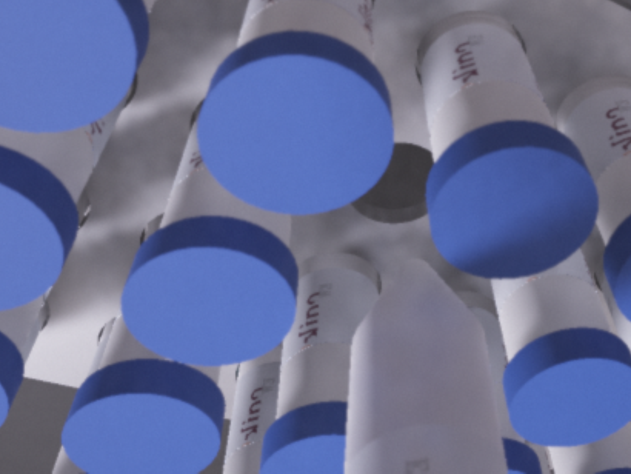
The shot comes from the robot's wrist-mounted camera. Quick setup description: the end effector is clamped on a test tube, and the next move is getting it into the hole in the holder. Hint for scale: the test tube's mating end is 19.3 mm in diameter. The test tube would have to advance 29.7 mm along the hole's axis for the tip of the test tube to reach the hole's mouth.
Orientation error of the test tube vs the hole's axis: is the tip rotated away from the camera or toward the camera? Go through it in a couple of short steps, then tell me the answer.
If it were straight, the test tube would be seen about 45° from end-on
It's seen about 39° from end-on
Its back end leans 45 - 39 = 6° toward the camera, so its tip points away from the camera
So: away

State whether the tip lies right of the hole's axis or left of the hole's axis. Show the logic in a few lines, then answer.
Tip at [415, 270], hole at [396, 184]
Gap along the axis ≈ 29.7 mm
Pushed straight in, it lands at [404, 163]
Its miss has a component of 9.6 px right
Scale that way ≈ 5.01 px/mm
Offset = 9.6 / 5.01 = 1.9 mm
So: right

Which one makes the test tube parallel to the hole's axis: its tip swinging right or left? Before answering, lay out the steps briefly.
Tip at [415, 270]
30 mm back along its center line: [423, 420]
If it were straight, that would be at [431, 434]
The difference has a component of 7.4 px left
At about 7.74 px/mm, that's 7.4 / 7.74 = 1.0 mm
Its back end leans asin(1.0 / 30) = 2° that way, so its tip points right
So: left

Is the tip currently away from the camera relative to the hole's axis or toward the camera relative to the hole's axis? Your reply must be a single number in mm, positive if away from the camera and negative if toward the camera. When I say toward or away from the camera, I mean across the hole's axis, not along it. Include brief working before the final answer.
Tip at [415, 270], hole at [396, 184]
Gap along the axis ≈ 29.7 mm
Pushed straight in, it lands at [404, 163]
Its miss has a component of 20.1 px toward the camera
Scale that way ≈ 3.98 px/mm
Offset = 20.1 / 3.98 = 5.1 mm
So: -5.1

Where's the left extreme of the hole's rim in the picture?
[345, 189]

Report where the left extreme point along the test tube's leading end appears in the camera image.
[400, 271]

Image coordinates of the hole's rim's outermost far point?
[400, 223]
